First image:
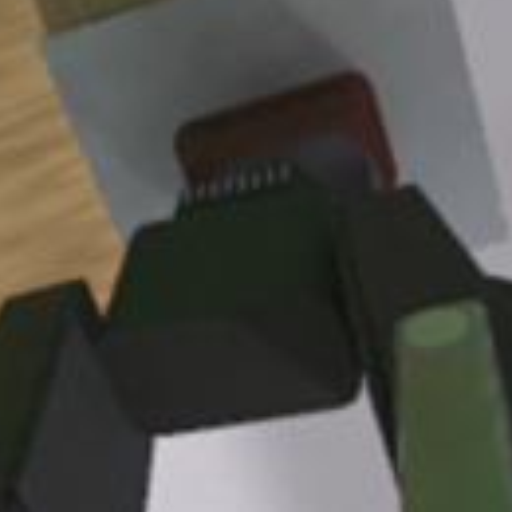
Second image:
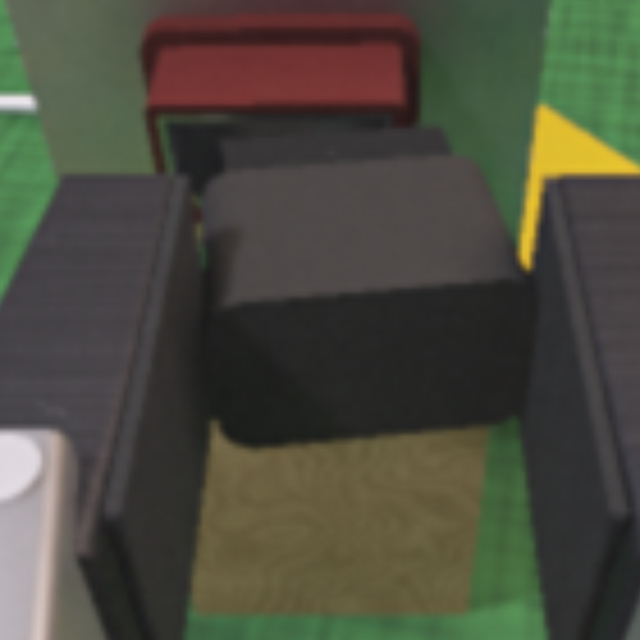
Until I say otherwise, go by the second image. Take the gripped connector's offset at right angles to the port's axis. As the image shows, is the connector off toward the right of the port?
Yes
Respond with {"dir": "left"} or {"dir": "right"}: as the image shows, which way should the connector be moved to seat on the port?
{"dir": "left"}
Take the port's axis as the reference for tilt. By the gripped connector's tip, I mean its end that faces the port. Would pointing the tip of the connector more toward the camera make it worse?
No
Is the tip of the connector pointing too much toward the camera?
No
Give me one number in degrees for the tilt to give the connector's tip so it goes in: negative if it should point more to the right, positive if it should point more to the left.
-7°
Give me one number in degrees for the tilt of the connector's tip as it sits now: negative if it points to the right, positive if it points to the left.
+7°
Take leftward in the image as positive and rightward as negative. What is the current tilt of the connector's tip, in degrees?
7°
